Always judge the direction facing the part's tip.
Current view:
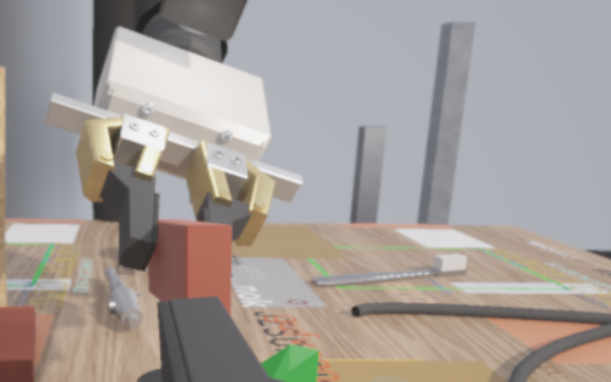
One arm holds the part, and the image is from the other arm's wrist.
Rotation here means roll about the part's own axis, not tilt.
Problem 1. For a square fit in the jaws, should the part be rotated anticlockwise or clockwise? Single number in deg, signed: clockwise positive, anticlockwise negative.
17
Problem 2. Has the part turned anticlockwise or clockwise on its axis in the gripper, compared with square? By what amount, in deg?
anticlockwise, 17°
